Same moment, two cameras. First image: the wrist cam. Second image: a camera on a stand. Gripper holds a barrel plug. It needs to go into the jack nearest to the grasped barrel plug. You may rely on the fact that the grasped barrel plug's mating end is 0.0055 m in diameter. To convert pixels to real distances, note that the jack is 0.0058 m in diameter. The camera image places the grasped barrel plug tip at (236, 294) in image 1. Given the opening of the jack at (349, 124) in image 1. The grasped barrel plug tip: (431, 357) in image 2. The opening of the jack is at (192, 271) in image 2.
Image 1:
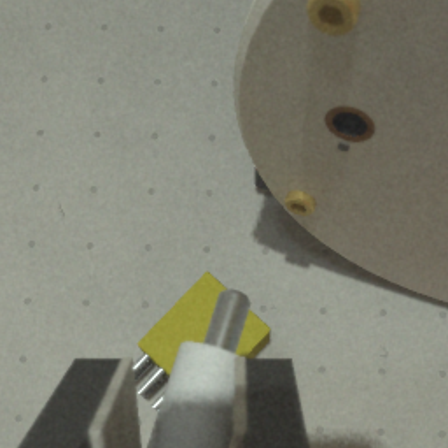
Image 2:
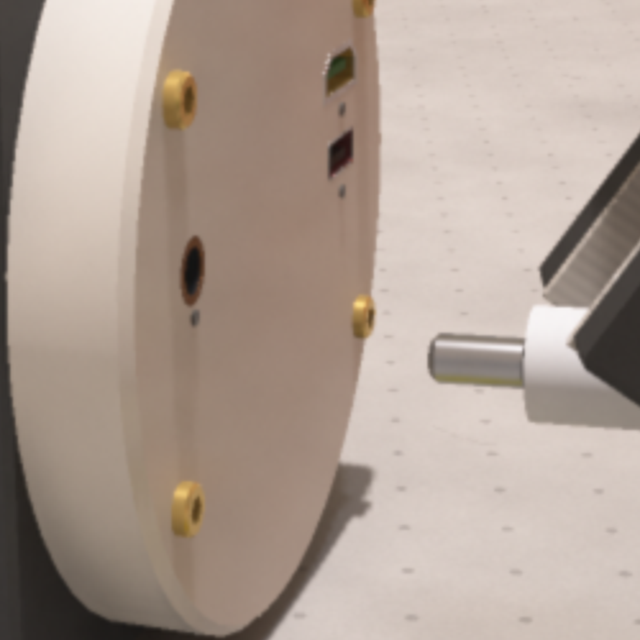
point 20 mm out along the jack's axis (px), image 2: (358, 285)
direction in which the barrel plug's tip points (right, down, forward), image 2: [-0.94, -0.03, 0.34]
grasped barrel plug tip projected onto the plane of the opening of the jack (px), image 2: (166, 331)
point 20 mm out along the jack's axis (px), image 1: (311, 238)
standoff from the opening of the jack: 30.7 mm
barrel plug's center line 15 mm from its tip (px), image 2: (571, 366)
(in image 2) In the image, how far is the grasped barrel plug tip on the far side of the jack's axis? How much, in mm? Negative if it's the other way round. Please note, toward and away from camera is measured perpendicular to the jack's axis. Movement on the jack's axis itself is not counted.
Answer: -7.2
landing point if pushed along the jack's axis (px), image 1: (293, 126)
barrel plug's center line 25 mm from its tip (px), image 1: (190, 439)
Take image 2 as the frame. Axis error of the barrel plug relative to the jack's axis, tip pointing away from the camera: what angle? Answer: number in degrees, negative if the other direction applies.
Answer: -1
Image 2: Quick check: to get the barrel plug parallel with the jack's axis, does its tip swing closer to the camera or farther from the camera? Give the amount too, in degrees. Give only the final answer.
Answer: farther, 1 degree
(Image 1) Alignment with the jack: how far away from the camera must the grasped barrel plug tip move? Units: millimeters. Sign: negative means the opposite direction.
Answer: -5.4
